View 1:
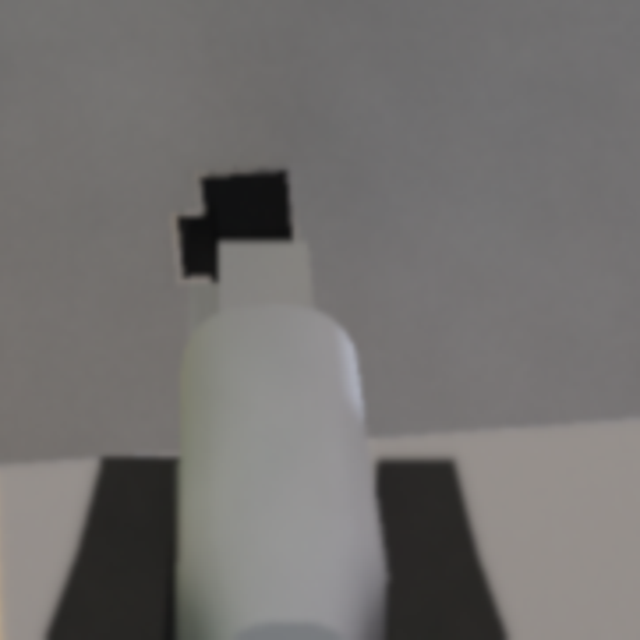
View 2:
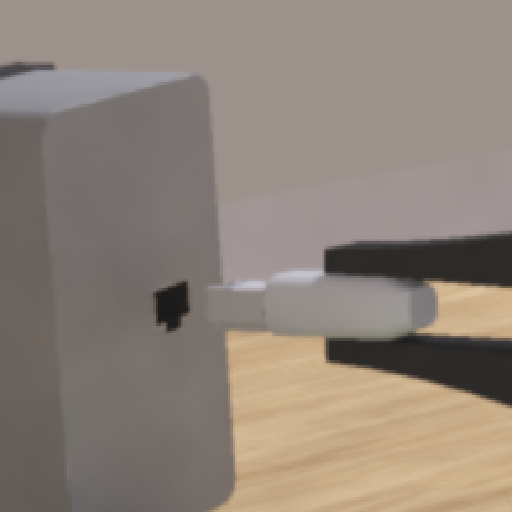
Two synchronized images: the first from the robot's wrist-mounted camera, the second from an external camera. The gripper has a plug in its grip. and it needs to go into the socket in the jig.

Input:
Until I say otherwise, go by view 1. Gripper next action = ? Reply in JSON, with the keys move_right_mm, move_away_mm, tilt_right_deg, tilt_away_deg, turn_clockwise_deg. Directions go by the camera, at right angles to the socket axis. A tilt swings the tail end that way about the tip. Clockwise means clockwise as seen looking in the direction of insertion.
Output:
{"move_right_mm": -1.1, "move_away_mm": 0.2, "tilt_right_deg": -2, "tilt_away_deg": 0, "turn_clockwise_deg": -5}
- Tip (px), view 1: (262, 311)
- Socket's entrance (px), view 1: (250, 242)
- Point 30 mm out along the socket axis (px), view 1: (243, 435)
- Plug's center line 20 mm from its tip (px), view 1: (270, 451)
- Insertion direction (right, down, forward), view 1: [0.00, -0.23, 0.97]
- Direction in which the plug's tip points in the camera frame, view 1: [-0.03, -0.23, 0.97]
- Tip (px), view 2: (222, 301)
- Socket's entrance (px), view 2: (172, 302)
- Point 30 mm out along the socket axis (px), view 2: (297, 312)
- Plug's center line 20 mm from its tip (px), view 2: (306, 303)
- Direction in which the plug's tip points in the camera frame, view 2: [-0.85, 0.01, 0.52]
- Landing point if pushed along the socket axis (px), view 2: (171, 297)
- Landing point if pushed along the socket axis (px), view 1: (264, 240)
